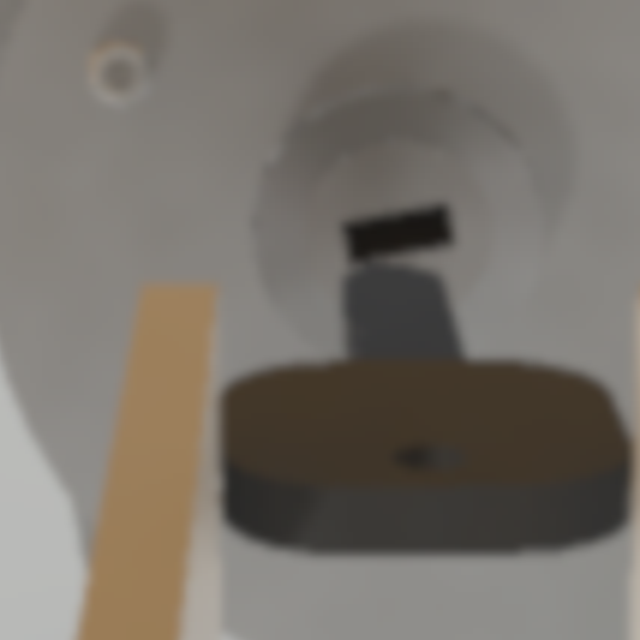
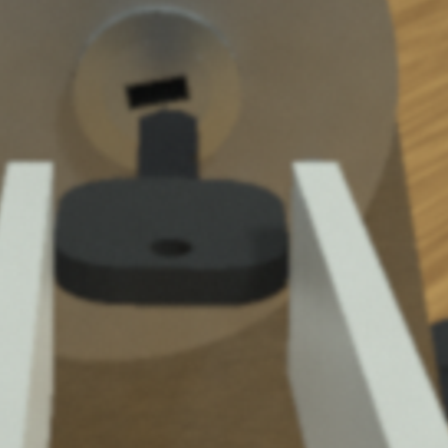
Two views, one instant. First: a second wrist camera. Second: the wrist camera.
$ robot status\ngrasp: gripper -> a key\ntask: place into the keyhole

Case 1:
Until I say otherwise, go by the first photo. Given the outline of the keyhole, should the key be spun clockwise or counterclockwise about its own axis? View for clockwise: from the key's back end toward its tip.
counterclockwise
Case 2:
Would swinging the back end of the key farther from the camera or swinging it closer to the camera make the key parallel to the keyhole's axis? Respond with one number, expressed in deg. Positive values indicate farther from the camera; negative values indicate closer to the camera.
1
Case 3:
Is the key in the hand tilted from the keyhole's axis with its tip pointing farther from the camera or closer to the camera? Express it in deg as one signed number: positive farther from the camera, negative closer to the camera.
1
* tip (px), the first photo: (384, 282)
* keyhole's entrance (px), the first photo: (398, 233)
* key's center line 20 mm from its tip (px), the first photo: (404, 374)
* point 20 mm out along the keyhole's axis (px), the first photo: (412, 322)
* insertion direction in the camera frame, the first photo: [-0.02, -0.17, 0.98]
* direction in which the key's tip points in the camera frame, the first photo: [-0.03, -0.15, 0.99]
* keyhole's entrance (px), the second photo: (157, 92)
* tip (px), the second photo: (170, 119)
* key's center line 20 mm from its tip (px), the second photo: (170, 184)
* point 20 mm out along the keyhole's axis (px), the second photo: (159, 146)
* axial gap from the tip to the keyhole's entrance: 11.0 mm
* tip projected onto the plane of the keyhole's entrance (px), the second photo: (168, 91)
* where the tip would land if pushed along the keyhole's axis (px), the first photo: (378, 235)
